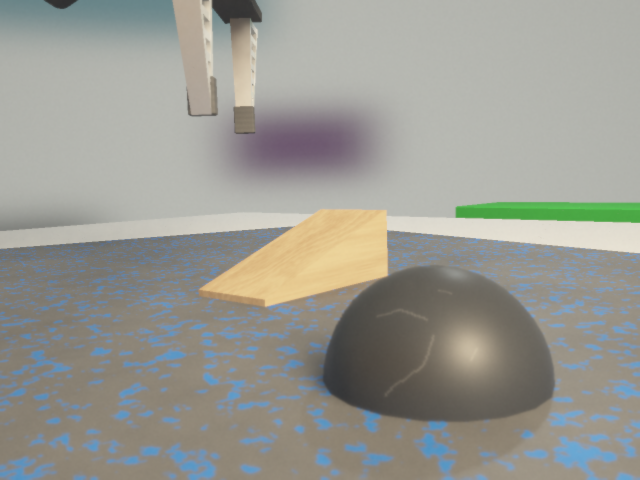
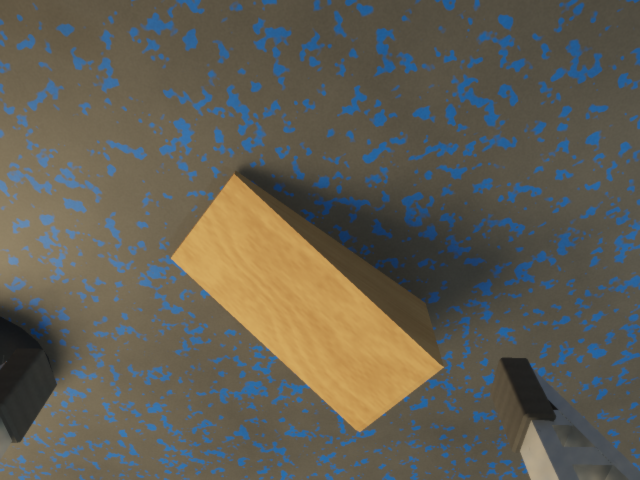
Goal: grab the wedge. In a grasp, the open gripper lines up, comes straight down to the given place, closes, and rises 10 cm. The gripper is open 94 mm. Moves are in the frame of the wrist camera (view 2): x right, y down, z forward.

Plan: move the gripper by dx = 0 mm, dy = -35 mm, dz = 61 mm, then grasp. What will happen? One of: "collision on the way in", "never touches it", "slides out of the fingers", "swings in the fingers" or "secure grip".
slides out of the fingers

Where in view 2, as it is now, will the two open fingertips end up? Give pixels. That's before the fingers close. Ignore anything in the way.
[154, 217] and [429, 222]
